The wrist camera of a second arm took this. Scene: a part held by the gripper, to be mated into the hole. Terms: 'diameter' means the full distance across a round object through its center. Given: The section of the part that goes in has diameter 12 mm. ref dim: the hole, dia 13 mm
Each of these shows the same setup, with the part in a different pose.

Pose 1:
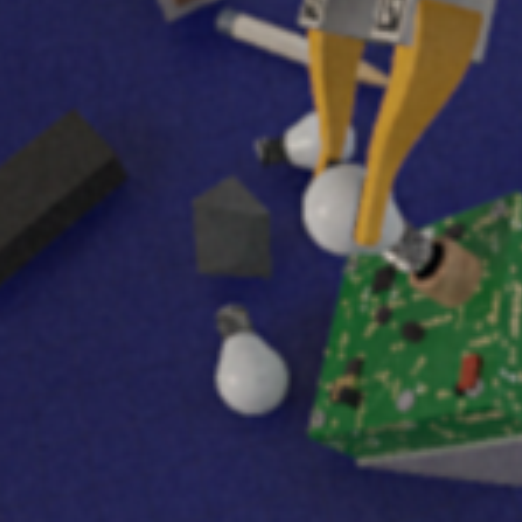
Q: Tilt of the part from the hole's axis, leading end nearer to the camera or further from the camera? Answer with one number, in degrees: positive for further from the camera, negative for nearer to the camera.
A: 0
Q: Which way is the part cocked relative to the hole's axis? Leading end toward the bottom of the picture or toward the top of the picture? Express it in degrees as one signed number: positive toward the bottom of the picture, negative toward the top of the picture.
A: 0
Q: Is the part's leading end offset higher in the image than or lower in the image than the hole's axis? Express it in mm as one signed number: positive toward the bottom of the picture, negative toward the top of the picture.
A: 0.0
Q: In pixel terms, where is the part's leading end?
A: (417, 254)
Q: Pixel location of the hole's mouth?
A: (429, 261)

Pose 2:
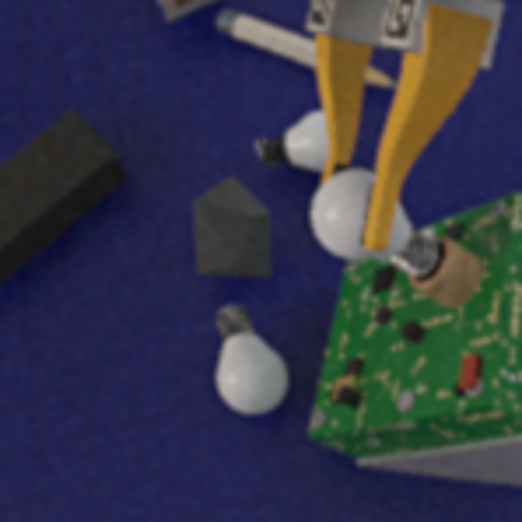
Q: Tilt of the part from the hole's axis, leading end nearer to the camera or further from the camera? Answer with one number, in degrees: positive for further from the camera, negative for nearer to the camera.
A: 0
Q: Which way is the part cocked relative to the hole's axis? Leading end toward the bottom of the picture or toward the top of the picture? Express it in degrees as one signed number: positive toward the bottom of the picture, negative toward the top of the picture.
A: 0
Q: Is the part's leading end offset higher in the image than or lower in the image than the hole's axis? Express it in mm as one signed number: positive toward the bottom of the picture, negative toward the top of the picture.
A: -0.1
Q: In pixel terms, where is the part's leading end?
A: (424, 258)
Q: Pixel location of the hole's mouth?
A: (429, 261)

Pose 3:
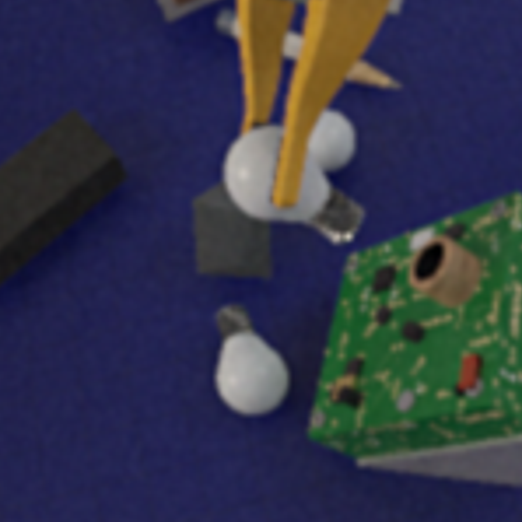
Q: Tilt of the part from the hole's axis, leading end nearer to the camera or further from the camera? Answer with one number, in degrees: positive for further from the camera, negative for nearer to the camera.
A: -7
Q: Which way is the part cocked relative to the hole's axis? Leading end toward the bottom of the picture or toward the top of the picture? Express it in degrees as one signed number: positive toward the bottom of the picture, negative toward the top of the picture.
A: 0
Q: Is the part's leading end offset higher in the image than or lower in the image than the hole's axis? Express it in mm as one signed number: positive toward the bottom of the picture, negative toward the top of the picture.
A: 3.2
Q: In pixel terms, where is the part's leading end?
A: (350, 225)
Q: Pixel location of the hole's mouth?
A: (429, 261)

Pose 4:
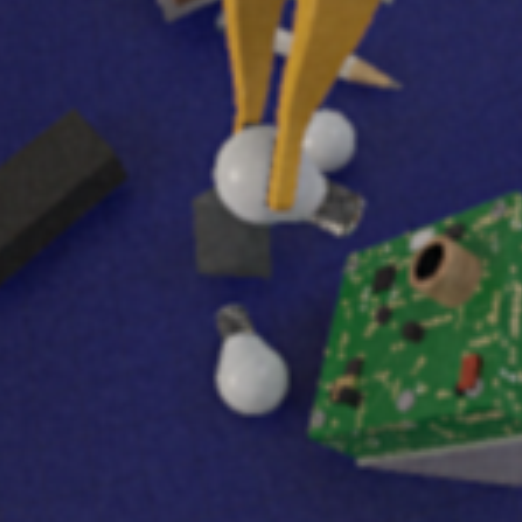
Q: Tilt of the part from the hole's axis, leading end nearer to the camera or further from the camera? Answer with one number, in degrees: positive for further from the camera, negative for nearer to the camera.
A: -3
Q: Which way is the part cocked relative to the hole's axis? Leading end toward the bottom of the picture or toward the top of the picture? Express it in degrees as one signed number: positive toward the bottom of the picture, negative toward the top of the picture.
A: -7
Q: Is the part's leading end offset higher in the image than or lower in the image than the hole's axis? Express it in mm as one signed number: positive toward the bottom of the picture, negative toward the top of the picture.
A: 1.1
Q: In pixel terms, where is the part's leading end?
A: (350, 215)
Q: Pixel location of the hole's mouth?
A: (429, 261)

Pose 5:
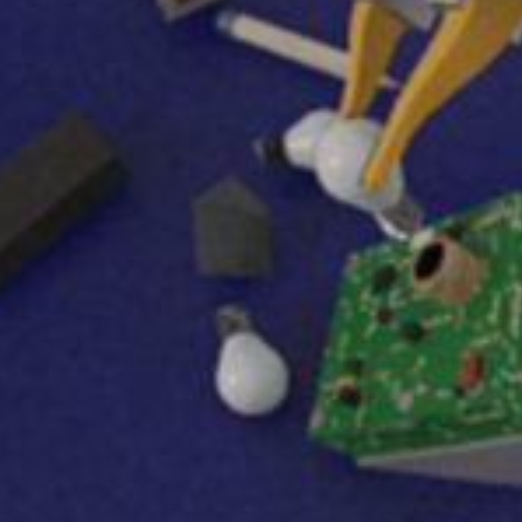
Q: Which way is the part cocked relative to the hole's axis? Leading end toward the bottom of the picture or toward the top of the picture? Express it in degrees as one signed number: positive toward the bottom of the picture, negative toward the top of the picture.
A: 16
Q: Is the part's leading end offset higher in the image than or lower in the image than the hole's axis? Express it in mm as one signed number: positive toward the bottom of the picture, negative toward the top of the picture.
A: -5.6
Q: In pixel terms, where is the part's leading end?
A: (407, 225)
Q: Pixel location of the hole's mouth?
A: (429, 261)

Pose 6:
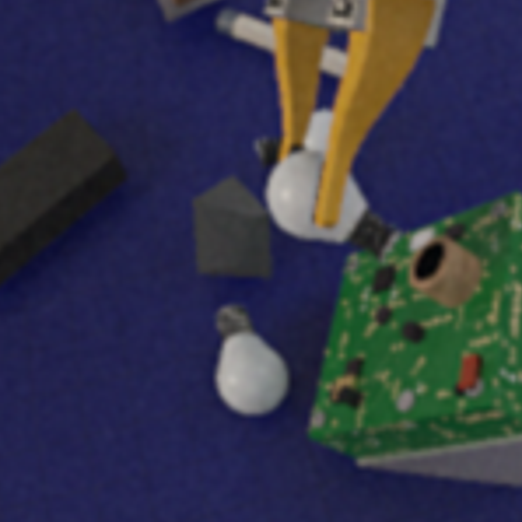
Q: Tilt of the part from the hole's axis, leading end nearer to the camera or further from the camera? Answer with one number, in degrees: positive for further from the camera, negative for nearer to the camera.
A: -34
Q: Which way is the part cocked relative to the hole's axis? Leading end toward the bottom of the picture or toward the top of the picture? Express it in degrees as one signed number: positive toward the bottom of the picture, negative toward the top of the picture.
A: 1
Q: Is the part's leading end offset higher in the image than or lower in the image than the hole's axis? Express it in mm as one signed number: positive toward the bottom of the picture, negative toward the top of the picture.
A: 2.4
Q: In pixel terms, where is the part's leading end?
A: (391, 247)
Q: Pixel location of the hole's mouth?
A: (429, 261)
